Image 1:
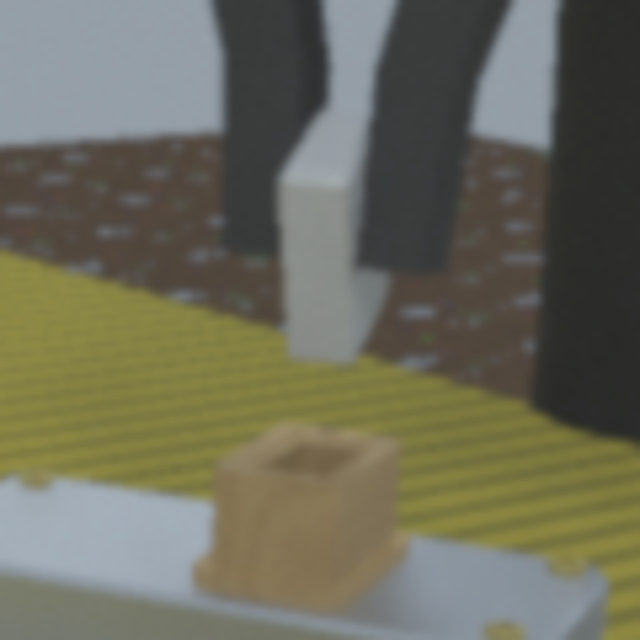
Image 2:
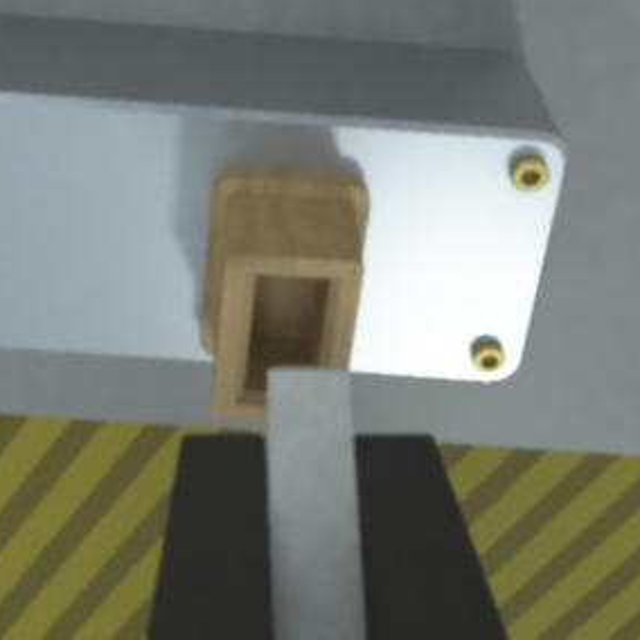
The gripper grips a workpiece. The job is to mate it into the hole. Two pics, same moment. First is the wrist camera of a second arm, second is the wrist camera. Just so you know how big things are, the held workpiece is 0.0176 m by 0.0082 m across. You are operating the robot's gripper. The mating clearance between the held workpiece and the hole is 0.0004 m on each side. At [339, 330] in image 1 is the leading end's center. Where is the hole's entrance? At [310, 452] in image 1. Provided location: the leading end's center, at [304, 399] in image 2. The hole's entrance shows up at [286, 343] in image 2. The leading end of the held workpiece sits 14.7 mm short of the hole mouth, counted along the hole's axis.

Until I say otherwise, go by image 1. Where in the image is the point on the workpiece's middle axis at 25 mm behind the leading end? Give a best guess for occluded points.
[331, 152]
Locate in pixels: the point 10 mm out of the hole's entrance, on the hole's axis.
[315, 374]
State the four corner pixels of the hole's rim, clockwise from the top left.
[251, 463], [301, 432], [367, 442], [320, 474]
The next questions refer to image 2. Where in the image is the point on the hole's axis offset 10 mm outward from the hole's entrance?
[289, 406]
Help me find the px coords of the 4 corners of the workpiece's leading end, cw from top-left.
[277, 365], [338, 366], [329, 430], [274, 430]
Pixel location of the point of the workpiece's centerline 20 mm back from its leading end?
[311, 605]
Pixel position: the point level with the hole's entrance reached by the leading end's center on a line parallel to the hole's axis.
[298, 306]
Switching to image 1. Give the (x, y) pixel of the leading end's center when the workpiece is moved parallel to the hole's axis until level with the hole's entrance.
[332, 444]
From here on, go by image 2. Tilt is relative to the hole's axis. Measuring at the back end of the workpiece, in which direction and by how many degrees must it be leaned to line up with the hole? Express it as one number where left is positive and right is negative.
-2°
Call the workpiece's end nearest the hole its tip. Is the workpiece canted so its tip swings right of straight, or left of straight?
Right
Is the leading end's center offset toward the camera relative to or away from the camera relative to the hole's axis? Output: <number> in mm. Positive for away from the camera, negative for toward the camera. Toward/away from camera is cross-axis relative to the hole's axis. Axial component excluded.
-6
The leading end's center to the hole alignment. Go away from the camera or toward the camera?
away
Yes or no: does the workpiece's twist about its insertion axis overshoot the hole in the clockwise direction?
No
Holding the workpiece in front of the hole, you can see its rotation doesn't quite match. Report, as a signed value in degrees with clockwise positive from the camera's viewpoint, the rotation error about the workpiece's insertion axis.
-4 degrees
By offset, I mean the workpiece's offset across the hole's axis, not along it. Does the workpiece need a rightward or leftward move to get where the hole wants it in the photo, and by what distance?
Leftward, 2 mm
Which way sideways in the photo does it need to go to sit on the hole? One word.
left
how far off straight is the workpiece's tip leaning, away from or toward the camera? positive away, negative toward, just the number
-20°
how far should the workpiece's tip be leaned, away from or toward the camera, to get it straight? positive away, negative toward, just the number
+20°
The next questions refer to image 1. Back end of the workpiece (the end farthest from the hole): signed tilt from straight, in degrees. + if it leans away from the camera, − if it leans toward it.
-20°
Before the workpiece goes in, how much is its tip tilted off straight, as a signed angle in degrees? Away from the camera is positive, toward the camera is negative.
+20°
